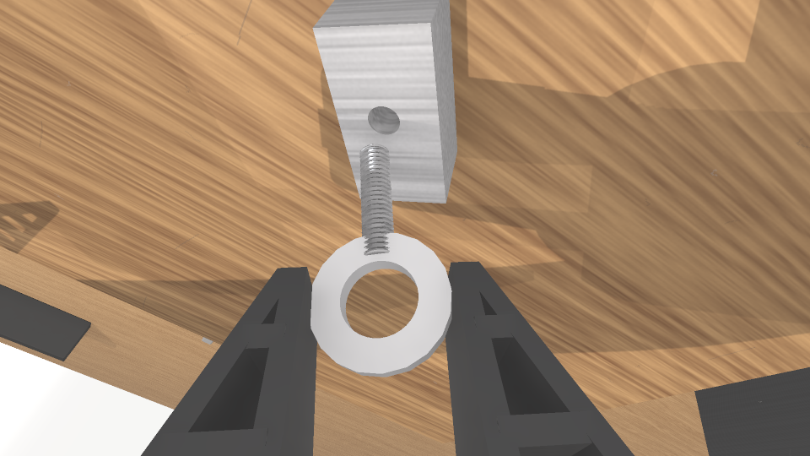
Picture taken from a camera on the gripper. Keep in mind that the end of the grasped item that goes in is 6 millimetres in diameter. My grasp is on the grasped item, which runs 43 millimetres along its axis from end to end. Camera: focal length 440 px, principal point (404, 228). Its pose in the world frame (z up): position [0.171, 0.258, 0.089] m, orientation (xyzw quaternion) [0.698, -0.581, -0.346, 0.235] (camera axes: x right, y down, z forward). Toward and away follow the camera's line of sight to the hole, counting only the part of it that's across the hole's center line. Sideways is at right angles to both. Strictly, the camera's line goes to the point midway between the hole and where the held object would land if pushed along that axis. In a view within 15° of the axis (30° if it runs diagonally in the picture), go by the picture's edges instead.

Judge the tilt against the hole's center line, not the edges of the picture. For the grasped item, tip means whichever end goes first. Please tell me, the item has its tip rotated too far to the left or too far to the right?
Too far to the left.
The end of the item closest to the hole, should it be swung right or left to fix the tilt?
It should be swung right.
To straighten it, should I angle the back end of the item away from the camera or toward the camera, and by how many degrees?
Toward the camera, 8 degrees
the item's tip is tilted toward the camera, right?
yes
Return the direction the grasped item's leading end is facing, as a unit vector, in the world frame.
[0.21, 0.29, -0.93]
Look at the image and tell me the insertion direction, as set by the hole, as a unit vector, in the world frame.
[0.00, 0.00, -1.00]
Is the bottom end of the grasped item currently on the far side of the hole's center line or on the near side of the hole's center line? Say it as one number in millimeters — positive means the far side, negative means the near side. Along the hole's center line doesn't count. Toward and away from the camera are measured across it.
6
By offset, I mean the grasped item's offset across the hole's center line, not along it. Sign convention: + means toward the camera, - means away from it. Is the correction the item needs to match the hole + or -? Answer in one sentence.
The correction is +.
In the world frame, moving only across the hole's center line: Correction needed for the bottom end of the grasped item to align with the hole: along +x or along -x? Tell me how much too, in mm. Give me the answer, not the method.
+x, 6 mm
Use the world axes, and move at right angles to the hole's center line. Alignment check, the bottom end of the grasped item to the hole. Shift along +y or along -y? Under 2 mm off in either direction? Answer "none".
none
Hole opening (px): (383, 120)
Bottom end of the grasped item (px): (374, 152)
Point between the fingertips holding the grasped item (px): (380, 287)
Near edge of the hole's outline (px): (389, 108)
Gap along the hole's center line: 3 mm
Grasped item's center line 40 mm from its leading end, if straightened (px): (301, 329)
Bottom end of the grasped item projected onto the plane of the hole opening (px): (378, 143)
